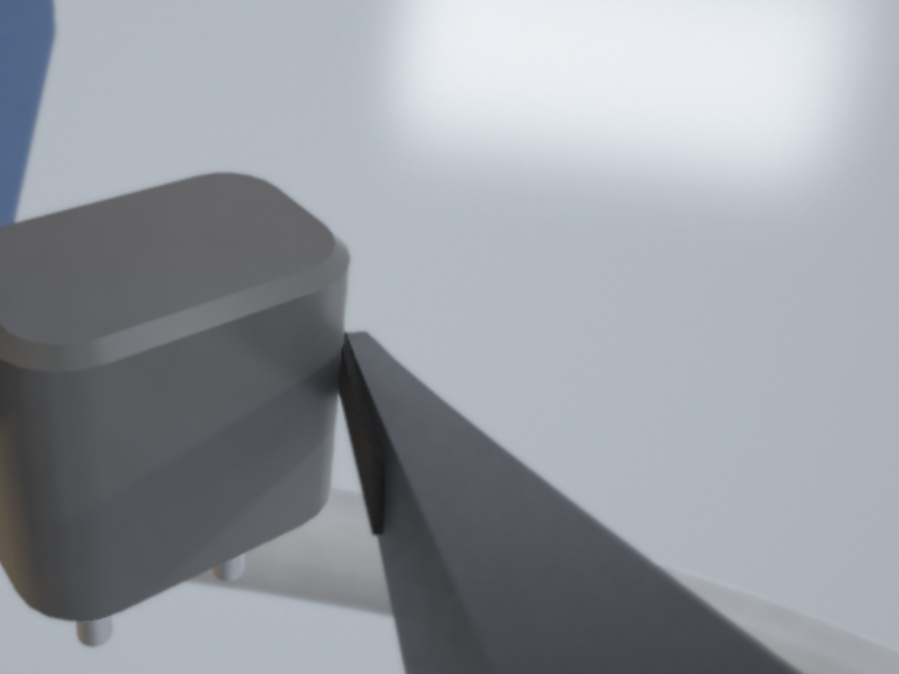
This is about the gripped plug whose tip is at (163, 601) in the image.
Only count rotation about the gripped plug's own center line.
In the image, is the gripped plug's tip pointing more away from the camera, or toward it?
Away

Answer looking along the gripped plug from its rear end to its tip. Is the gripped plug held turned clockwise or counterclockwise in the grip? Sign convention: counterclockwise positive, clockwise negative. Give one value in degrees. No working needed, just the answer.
31.7
